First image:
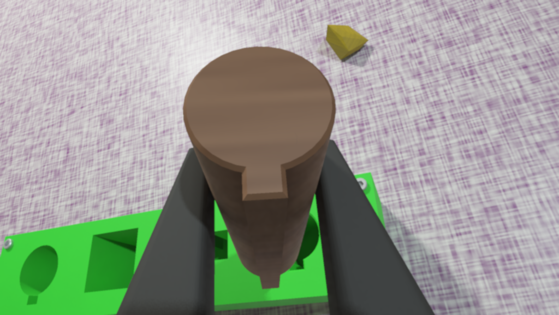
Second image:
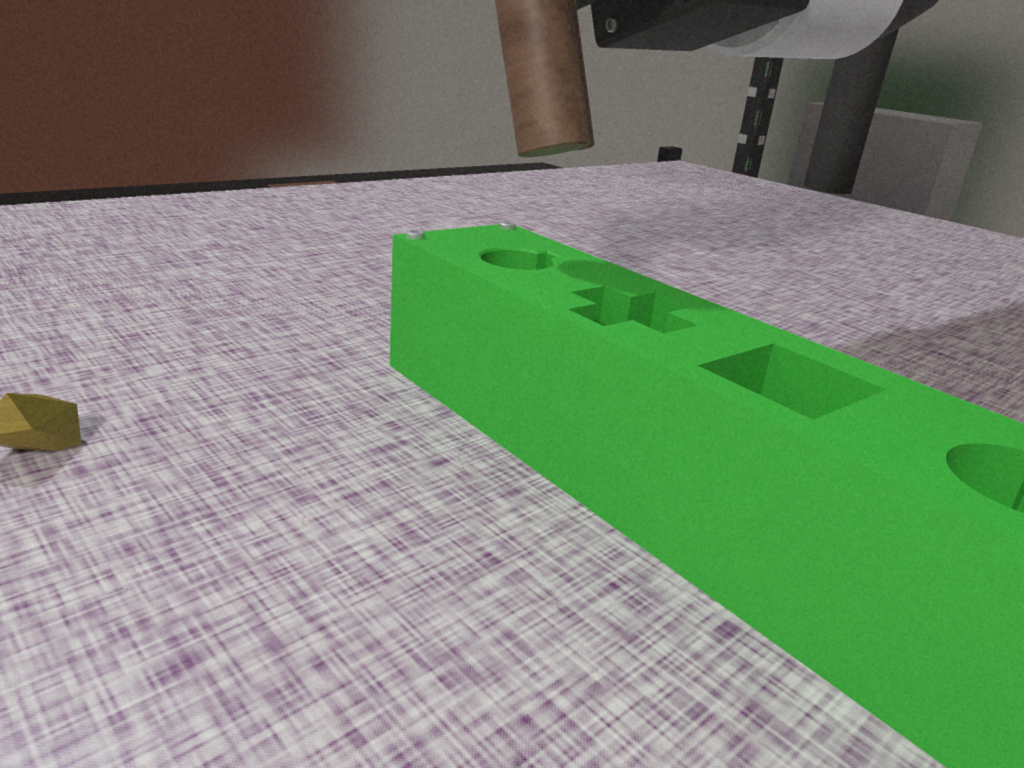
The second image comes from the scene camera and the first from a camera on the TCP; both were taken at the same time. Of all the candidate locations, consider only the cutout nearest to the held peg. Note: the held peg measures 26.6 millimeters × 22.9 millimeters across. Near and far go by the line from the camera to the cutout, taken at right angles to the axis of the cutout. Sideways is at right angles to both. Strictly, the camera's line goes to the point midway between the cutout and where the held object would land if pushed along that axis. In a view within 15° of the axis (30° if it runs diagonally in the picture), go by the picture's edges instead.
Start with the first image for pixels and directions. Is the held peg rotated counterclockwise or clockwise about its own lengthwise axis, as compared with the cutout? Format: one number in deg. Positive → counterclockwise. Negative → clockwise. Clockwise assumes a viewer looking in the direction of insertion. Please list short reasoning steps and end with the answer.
Across its tip, its midline runs from (239, 247) to (297, 243)
Matched to the cutout, that would run from (238, 247) to (297, 244)
So it's rolled about 1° counterclockwise
Answer: 1
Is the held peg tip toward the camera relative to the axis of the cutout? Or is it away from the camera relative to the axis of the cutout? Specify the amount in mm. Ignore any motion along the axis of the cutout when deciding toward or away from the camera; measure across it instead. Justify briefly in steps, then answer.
The first image: tip at (268, 245), cutout at (293, 234)
The second image: tip at (554, 150), cutout at (517, 258)
Let g be the gap along the axis, d the offset away from the first image's camera, and s the offset downward in the first image
s ≈ 8.8 mm
In the first image it looks 5.8 mm out along the axis: 0.35 g + 0.93 d - 0.07 s = 5.8
In the second image it looks 34.0 mm out along the axis: 0.96 g - 0.27 d + 0.03 s = 34.0
Solving: g = 33.5 mm, d = -5.7 mm
Answer: toward, 5.7 mm
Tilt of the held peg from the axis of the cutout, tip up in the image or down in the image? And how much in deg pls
down, 13°
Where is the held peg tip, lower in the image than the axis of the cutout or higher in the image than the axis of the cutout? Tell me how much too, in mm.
lower, 8.8 mm
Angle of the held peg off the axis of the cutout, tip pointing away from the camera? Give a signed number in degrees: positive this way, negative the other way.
16
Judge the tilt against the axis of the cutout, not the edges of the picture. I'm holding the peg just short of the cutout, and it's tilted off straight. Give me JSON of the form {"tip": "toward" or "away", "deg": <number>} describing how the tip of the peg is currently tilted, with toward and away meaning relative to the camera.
{"tip": "away", "deg": 16}
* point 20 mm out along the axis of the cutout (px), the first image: (279, 225)
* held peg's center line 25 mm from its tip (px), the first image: (267, 226)
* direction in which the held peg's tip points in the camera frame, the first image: [-0.01, 0.45, 0.89]
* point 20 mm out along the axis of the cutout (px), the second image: (523, 195)
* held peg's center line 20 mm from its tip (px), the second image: (544, 84)
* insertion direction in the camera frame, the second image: [-0.09, 0.90, 0.42]
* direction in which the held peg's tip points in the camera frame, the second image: [0.15, 0.97, 0.18]
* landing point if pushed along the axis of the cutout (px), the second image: (542, 255)
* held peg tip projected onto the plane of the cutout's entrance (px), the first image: (294, 258)
